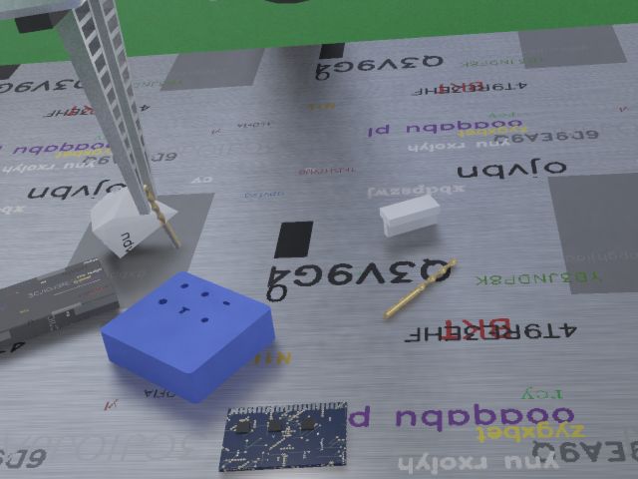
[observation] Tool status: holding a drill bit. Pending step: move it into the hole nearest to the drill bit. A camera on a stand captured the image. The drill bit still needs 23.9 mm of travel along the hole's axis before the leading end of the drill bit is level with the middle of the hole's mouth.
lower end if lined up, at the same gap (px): (175, 245)
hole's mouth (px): (184, 285)
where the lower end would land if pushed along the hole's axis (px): (186, 285)
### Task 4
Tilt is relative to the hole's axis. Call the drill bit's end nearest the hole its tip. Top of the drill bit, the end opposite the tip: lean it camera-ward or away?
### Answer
Away
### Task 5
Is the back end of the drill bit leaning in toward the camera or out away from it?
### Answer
toward
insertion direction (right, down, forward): [0.10, 0.83, 0.55]
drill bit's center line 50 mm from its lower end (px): (147, 196)
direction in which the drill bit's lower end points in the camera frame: [0.12, 0.43, 0.89]
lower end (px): (177, 245)
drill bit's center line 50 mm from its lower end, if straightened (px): (156, 154)
